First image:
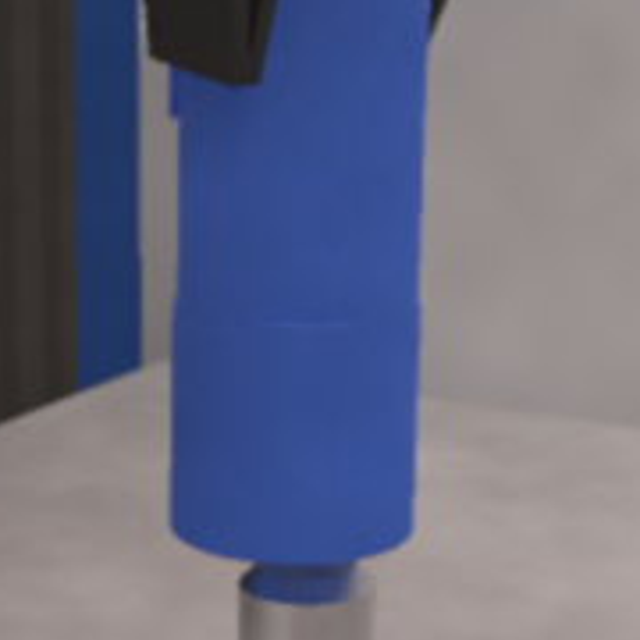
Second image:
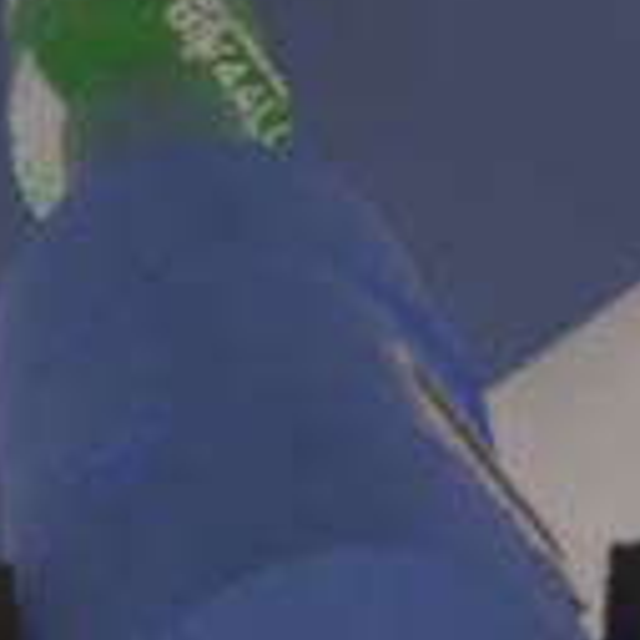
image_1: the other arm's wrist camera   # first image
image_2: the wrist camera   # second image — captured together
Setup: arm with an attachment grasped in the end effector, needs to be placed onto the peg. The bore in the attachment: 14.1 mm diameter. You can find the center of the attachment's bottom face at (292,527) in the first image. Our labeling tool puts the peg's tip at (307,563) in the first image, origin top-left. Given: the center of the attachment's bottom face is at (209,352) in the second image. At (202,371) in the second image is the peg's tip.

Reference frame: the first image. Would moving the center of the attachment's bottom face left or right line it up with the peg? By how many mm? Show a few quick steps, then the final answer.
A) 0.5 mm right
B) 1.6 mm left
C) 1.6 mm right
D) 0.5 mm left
Leading end at (292,527), peg at (307,563)
Gap along the axis ≈ 3.3 mm
Pushed straight on, it lands at (291,558)
Its miss has a component of 16.2 px left
Scale that way ≈ 9.98 px/mm
Offset = 16.2 / 9.98 = 1.6 mm
Final answer: C
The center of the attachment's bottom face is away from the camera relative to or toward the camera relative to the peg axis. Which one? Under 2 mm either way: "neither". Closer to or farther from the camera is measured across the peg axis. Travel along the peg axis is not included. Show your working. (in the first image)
The first image: leading end at (292,527), peg at (307,563)
The second image: leading end at (209,352), peg at (202,371)
Let g be the gap along the axis, d the offset away from the first image's camera, and s the offset to the right in the first image
s ≈ -1.6 mm
In the first image it looks 3.5 mm out along the axis: 0.94 g + 0.33 d = 3.5
In the second image it looks 0.6 mm across the axis (right is positive): 0.92 d + 0.4 s = 0.6
Solving: g = 3.3 mm, d = 1.3 mm
Final answer: neither
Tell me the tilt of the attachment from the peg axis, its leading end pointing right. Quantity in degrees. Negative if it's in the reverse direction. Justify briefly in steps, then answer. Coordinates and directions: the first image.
Leading end at (292,527)
50 mm back along its center line: (303,27)
If it were straight, that would be at (296,28)
The difference has a component of 7.0 px right
At about 10.49 px/mm, that's 7.0 / 10.49 = 0.7 mm
Its tail end leans asin(0.7 / 50) = 1° that way, so its leading end points left
Final answer: -1
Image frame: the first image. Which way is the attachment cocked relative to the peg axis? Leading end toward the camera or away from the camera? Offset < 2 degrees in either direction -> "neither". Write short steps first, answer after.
If it were straight, the attachment would be seen about 72° from end-on
It's seen about 73° from end-on
Its tail end leans 73 - 72 = 1° away from the camera, so its leading end points toward the camera
Final answer: neither
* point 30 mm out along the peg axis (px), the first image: (311,269)
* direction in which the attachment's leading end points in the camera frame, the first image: [-0.04, 0.98, 0.21]
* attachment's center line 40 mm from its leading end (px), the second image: (289,618)
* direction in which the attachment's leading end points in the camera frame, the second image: [-0.13, -0.37, 0.92]
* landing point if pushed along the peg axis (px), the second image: (205,335)
